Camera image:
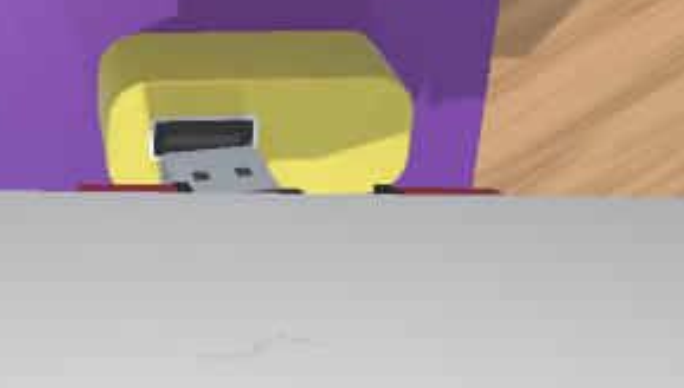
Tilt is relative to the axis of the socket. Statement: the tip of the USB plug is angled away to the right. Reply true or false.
false
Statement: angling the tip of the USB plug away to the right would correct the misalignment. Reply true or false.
true
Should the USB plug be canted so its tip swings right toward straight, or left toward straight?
Right
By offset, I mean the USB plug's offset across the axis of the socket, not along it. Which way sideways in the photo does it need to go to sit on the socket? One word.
right
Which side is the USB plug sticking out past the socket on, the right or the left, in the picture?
left
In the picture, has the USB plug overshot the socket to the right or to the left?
It has overshot to the left.
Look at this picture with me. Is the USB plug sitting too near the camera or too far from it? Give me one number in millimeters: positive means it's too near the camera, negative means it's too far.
-2.0 mm
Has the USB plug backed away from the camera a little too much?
Yes
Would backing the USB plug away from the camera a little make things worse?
Yes
